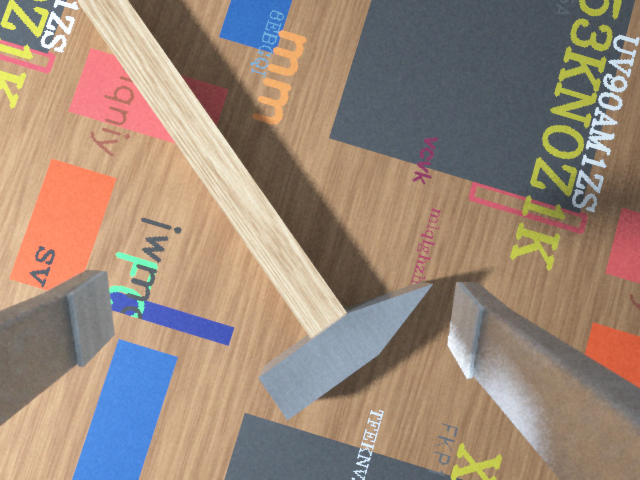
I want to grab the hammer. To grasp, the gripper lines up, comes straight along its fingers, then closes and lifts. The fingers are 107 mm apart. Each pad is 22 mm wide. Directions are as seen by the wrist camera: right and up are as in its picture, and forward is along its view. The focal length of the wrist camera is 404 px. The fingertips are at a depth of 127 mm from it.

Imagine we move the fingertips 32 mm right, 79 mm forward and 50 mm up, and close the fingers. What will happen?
The fingers miss it, and close on air.
